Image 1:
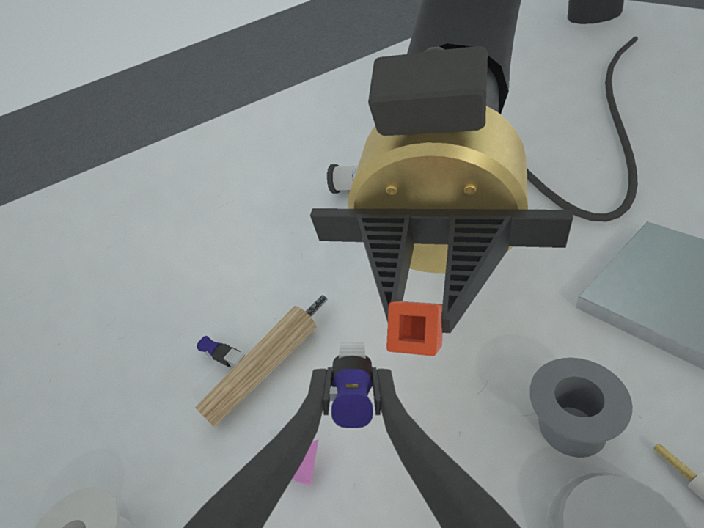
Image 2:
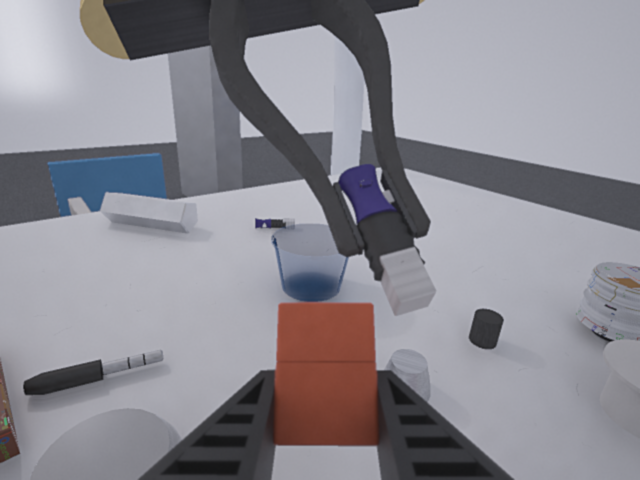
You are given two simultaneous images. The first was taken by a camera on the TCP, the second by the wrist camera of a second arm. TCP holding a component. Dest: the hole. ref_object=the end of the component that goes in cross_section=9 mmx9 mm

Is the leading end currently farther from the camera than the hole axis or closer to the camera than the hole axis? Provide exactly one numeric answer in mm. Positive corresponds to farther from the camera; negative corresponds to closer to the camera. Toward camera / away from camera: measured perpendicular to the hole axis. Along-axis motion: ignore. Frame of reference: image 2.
13

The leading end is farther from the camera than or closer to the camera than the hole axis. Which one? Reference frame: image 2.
farther

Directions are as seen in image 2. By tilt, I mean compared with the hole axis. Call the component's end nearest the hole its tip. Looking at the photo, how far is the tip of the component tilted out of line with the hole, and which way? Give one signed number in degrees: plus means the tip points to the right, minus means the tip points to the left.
18°

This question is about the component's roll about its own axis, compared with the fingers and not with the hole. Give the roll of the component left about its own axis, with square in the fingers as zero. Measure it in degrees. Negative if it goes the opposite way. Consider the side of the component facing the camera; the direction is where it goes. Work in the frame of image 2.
0

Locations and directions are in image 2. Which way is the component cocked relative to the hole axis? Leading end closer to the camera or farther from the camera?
closer

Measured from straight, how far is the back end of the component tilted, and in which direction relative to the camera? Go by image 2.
12°, away from the camera

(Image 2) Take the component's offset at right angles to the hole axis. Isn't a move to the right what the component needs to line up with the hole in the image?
No
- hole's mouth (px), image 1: x=411, y=328
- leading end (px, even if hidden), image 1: x=352, y=353
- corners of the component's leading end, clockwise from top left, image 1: x=340, y=342, x=363, y=342, x=363, y=364, x=340, y=364
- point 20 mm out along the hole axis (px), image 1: x=402, y=333
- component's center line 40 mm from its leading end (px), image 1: x=352, y=408
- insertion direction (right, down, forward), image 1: [0.28, 0.07, 0.96]
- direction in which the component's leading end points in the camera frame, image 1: [0.00, -0.18, 0.98]
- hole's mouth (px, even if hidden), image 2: x=325, y=308
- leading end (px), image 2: x=415, y=304
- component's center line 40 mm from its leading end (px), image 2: x=358, y=181
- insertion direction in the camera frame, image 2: [0.00, 0.95, -0.31]
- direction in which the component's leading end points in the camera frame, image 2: [0.28, 0.81, -0.51]
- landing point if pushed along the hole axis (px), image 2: x=416, y=315
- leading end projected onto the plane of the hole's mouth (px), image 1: x=353, y=352
